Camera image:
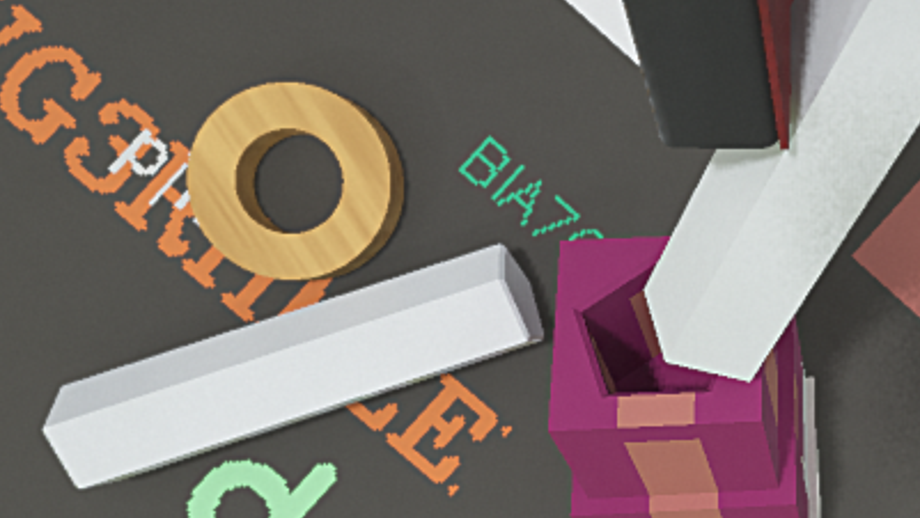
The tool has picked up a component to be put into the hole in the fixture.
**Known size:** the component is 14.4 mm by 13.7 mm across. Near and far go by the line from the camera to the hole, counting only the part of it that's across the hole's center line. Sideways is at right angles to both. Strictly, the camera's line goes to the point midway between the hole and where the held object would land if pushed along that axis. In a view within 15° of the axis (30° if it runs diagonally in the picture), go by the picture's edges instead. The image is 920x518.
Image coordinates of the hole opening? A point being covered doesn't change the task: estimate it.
[658, 328]
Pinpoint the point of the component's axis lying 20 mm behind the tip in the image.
[780, 205]
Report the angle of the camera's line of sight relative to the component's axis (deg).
42 deg
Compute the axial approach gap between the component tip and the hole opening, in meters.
0.0043 m
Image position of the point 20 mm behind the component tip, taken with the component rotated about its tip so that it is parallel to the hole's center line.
[679, 226]
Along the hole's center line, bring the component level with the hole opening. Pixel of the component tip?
[714, 346]
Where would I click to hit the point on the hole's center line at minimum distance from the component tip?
[651, 309]
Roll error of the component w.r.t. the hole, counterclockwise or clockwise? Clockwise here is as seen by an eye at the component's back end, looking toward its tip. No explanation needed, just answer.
clockwise
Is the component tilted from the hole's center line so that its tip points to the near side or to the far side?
near side
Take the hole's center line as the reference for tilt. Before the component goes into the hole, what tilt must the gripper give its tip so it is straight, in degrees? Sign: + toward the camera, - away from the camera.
-2°
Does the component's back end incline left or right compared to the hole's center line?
right
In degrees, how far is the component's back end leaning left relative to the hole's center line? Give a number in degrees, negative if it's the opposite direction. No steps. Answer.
-28
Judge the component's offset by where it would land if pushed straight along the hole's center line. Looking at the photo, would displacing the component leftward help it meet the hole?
Yes
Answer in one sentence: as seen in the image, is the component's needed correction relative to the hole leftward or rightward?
Its needed correction is leftward.
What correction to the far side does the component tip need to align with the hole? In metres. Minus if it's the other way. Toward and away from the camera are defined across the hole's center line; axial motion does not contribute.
0.0040
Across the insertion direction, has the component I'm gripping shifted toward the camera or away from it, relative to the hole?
It has shifted toward the camera.
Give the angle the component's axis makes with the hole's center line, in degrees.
29 deg
